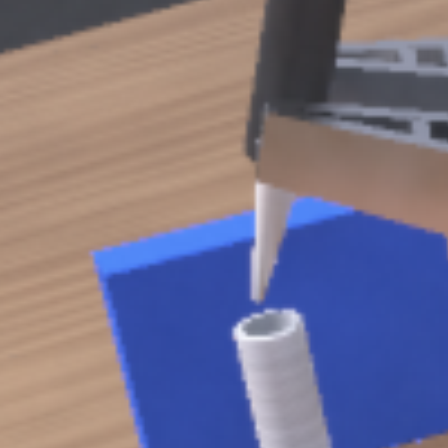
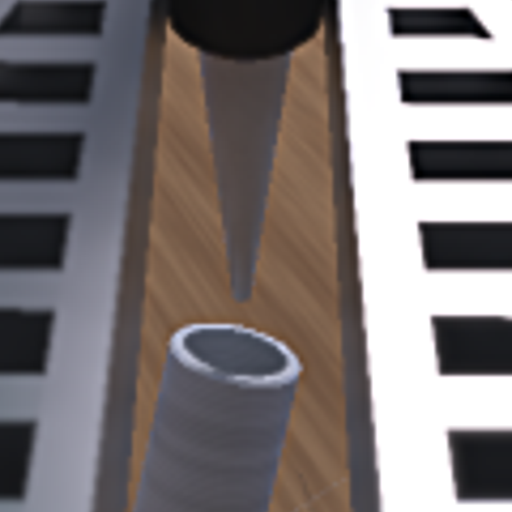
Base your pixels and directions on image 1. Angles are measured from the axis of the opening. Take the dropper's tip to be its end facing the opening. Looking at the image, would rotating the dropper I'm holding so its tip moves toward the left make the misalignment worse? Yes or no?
Yes
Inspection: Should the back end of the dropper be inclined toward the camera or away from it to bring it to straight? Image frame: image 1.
The back end should be inclined 12° away from the camera.
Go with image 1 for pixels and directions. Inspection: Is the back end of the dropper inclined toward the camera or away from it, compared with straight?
The back end is inclined 12° toward the camera.
